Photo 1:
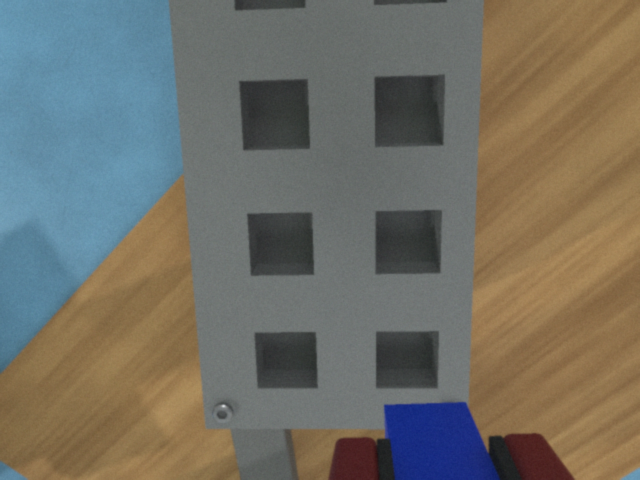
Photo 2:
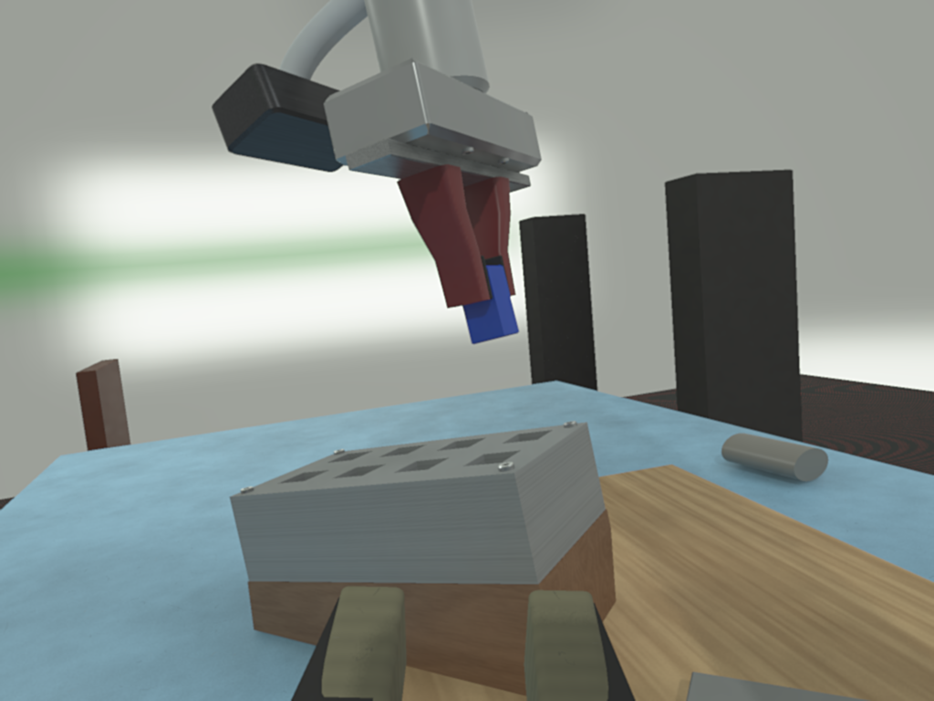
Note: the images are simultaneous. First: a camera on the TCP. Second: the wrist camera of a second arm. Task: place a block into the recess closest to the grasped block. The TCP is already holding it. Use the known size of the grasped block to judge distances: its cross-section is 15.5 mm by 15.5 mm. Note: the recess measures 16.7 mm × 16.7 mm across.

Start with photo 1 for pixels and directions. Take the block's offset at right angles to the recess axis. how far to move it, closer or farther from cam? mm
farther, 4 mm
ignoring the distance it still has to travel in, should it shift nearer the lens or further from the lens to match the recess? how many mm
further from the lens, 4 mm
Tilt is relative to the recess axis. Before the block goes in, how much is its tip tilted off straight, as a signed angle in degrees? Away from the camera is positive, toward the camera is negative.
+2.4°
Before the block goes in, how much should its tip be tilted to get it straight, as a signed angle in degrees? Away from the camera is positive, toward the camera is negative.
-2.4°
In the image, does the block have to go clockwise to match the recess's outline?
Yes.
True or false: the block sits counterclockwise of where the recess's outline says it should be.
True.
